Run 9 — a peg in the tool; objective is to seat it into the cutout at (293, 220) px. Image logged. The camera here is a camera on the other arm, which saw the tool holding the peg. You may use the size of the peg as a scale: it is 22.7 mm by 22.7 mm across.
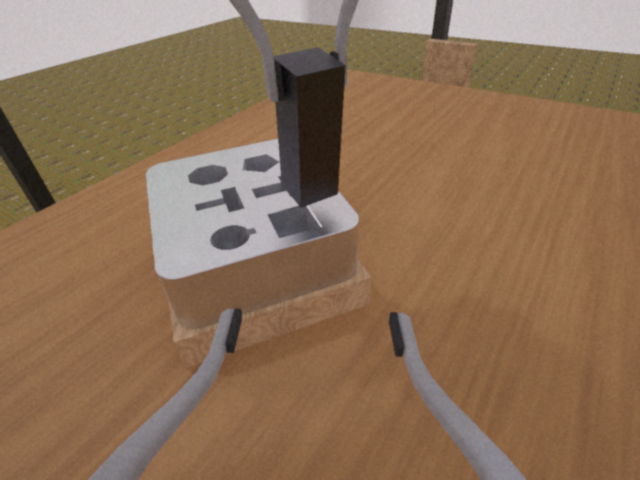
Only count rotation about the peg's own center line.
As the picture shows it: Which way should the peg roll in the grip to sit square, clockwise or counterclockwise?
clockwise
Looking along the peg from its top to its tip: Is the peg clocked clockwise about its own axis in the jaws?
no
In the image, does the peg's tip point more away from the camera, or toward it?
away
